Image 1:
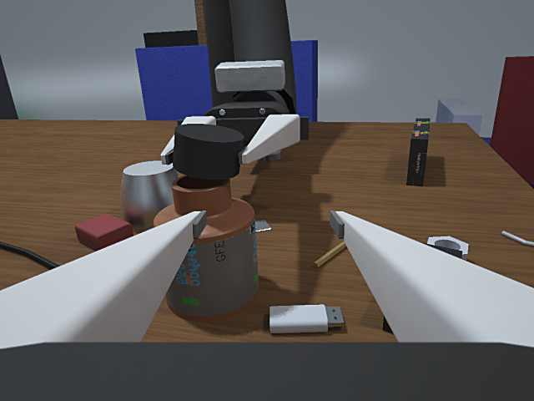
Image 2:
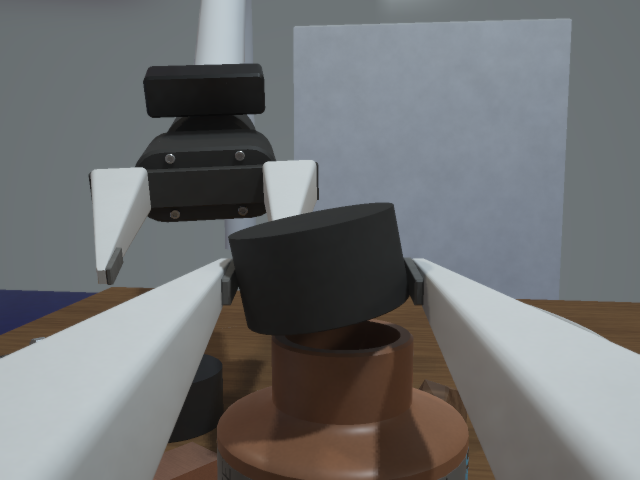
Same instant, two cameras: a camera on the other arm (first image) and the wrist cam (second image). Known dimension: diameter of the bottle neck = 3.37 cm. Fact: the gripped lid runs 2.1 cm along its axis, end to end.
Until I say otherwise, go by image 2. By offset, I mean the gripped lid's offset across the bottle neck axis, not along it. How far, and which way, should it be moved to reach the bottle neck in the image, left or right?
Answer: 3 mm right

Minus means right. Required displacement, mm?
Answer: -3 mm

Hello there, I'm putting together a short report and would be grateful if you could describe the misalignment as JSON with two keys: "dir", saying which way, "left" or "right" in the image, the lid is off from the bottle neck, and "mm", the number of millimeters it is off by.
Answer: {"dir": "left", "mm": 3}

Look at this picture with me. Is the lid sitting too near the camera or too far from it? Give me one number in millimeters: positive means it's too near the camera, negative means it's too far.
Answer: +3 mm

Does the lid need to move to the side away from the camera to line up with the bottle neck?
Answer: Yes

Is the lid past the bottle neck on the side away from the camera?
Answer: No

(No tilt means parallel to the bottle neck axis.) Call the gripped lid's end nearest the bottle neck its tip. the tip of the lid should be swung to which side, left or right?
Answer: left
